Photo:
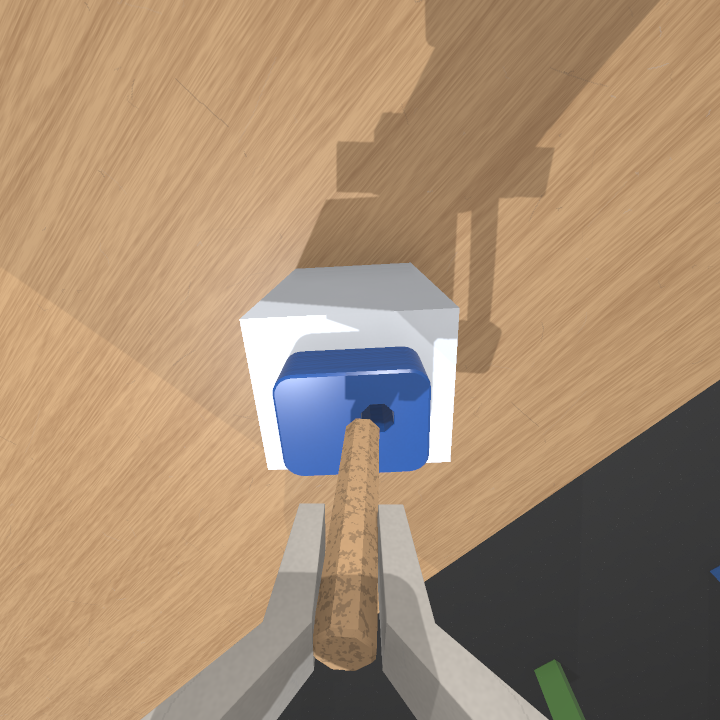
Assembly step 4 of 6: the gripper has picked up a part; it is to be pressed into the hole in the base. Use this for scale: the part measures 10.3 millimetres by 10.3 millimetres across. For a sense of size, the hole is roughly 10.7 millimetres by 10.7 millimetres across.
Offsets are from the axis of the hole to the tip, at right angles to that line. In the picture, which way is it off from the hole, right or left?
left
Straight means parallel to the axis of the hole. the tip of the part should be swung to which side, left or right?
left
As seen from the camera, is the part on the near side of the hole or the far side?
far
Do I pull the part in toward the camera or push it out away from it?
Pull it in toward the camera, 0.7 mm.
